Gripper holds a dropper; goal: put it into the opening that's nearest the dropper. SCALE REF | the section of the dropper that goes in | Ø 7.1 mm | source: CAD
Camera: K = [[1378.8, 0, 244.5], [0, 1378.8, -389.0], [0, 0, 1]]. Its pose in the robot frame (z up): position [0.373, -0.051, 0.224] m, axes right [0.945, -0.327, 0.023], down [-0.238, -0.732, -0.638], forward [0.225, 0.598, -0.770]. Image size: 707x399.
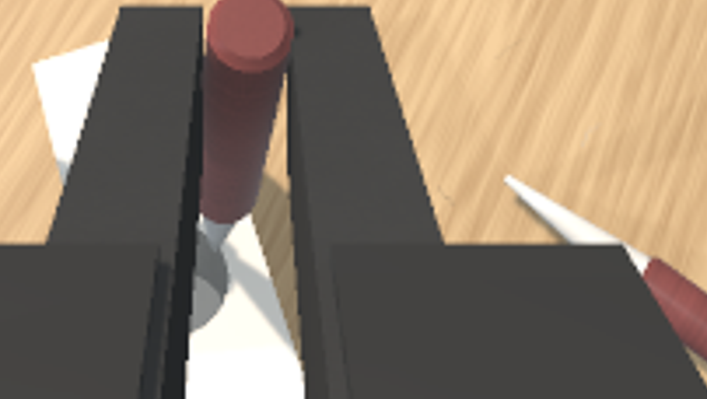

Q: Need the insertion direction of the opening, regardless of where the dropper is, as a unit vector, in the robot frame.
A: [0.00, 0.00, -1.00]

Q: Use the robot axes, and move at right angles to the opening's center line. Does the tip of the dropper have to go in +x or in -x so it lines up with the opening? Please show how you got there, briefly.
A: Move right ≈ -5.1 mm, along [0.95, -0.33, 0.00]
Move down in the image ≈ 4.3 mm, along [-0.33, -0.95, 0.00]
x: -5.1 × 0.95 + 4.3 × -0.33 = -6.3 mm
Answer: -x

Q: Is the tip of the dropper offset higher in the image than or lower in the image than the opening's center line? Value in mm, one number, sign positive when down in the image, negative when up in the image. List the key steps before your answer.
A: Tip at (215, 246), opening at (178, 278)
Gap along the axis ≈ 0.2 mm
Pushed straight in, it lands at (215, 246)
Its miss has a component of 32.6 px up in the image
Scale that way ≈ 7.6 px/mm
Offset = 32.6 / 7.6 = 4.3 mm
Answer: -4.3

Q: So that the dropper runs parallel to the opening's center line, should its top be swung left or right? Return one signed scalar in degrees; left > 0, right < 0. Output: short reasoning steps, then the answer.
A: Tip at (215, 246)
50 mm back along its center line: (235, 122)
If it were straight, that would be at (217, 121)
The difference has a component of 17.7 px right
At about 8.77 px/mm, that's 17.7 / 8.77 = 2.0 mm
Its top leans asin(2.0 / 50) = 2° that way, so its tip points left
Answer: 2

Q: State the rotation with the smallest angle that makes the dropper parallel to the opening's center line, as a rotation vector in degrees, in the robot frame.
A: [-1, -2, 0]

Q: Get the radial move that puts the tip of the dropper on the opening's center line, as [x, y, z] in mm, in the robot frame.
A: [-6.2, -2.4, 0.0]

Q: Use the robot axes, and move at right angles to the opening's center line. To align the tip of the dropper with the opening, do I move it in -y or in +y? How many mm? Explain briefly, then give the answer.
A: Move right ≈ -5.1 mm, along [0.95, -0.33, 0.00]
Move down in the image ≈ 4.3 mm, along [-0.33, -0.95, 0.00]
y: -5.1 × -0.33 + 4.3 × -0.95 = -2.4 mm
Answer: -y, 2.4 mm
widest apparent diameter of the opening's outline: 109 px
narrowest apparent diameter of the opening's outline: 100 px
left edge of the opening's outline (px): (127, 278)
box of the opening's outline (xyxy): [127, 225, 228, 334]
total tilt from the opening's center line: 2 degrees
